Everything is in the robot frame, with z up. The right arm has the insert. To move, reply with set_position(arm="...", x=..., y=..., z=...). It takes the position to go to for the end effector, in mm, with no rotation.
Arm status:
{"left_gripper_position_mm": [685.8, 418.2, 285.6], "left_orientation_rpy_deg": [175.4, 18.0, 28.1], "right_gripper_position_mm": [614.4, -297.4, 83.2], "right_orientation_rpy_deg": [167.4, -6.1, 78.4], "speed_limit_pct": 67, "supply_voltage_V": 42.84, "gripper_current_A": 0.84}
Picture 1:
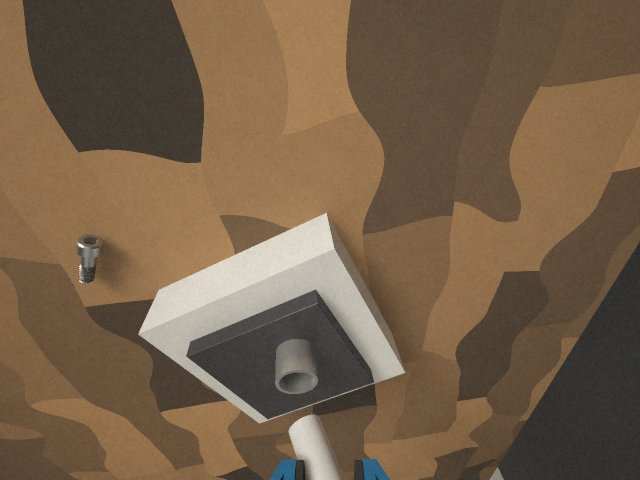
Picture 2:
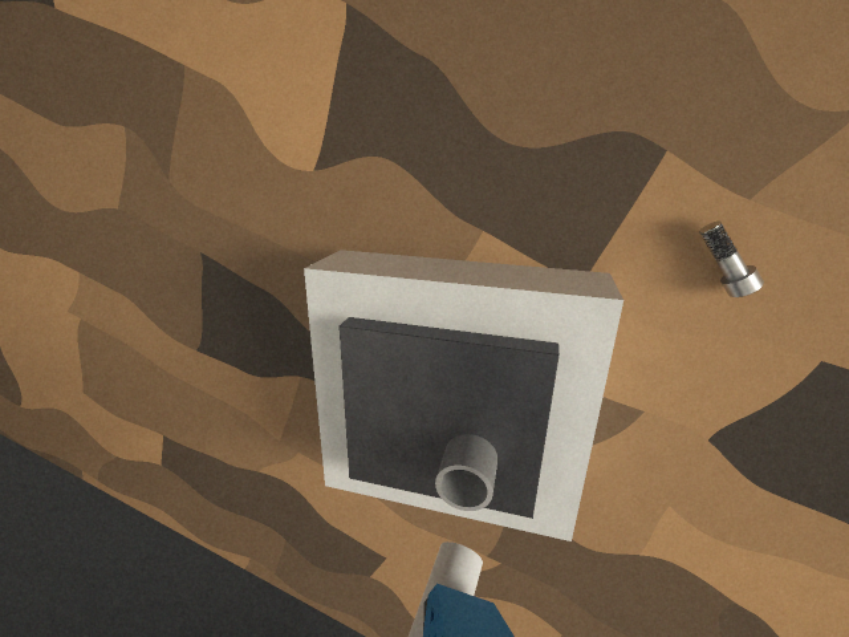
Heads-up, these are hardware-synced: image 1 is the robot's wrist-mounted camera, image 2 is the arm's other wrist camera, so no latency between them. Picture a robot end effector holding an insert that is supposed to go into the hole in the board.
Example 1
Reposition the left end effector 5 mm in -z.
set_position(arm="left", x=685.8, y=418.2, z=280.6)

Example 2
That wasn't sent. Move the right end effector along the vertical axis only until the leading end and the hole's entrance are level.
set_position(arm="right", x=614.4, y=-297.4, z=64.8)
